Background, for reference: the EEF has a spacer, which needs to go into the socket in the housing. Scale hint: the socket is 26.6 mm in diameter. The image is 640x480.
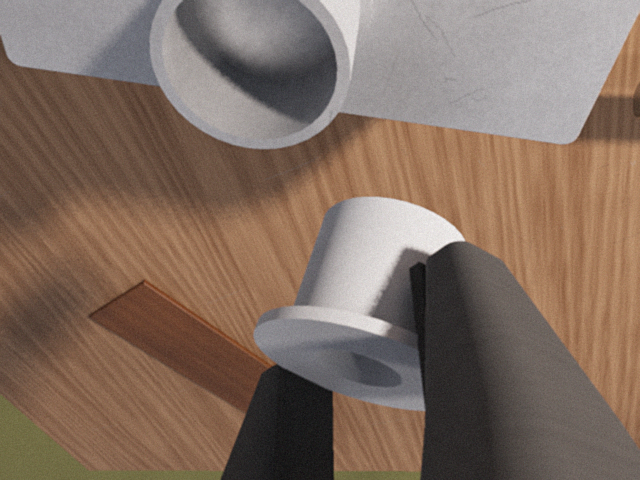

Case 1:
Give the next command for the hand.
Swing the spacer's rear end 9° right and 16° toward the camera, pivoting on its leading end. Move the spacer 27.8 mm left and 27.1 mm toward the camera. Then push it straight in.
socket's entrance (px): (249, 67)
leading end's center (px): (393, 240)
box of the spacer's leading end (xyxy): [323, 197, 466, 277]
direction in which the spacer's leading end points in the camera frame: [0.30, -0.83, 0.47]
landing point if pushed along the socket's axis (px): (394, 224)
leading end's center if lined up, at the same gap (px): (243, 82)
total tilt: 18°
